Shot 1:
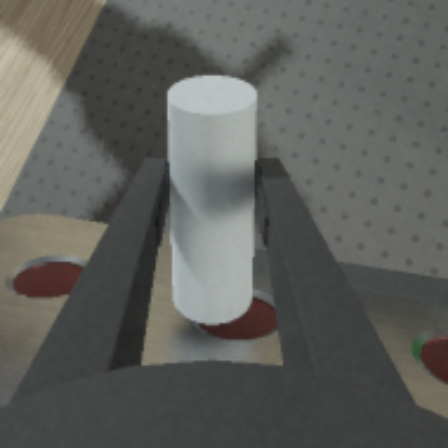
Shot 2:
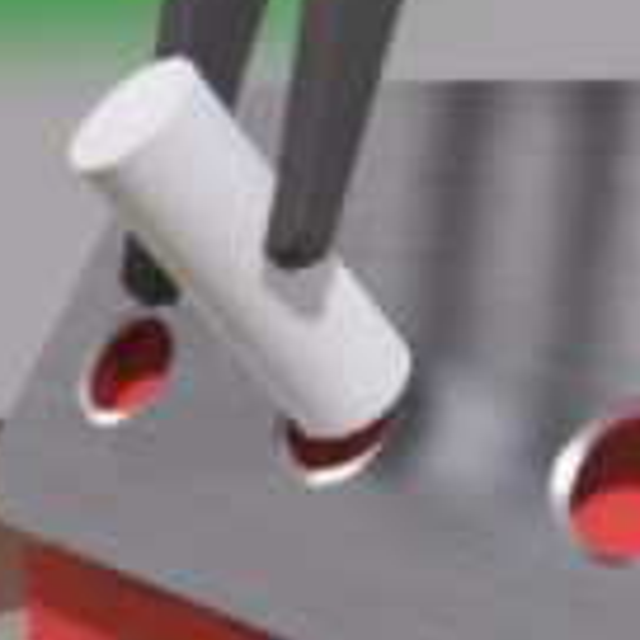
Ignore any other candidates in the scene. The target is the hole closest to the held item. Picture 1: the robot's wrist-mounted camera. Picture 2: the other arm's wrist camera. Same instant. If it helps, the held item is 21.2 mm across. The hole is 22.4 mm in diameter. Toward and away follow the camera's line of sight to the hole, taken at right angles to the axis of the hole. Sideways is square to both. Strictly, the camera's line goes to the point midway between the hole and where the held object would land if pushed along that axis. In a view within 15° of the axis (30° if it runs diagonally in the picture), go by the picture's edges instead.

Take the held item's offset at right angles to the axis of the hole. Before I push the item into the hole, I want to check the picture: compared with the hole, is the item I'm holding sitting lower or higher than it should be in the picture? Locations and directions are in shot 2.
higher
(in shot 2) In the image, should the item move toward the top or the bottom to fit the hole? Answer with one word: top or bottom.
bottom
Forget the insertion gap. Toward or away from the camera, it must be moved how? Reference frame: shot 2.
Away from the camera
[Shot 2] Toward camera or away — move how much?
4.9 mm away from the camera.
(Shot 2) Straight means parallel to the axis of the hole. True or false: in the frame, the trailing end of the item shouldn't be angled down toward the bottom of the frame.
False
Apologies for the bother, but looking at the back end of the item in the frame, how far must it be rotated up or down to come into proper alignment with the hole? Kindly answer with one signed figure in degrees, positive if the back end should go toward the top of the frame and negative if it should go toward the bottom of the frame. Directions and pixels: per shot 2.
-10°
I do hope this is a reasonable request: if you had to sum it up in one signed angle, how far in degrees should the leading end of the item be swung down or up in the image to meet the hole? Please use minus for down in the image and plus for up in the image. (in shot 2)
+10°
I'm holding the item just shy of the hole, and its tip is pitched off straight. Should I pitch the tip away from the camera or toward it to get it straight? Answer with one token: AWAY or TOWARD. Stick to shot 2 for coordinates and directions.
AWAY
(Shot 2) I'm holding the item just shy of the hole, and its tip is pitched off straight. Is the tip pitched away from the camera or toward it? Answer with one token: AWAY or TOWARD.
TOWARD
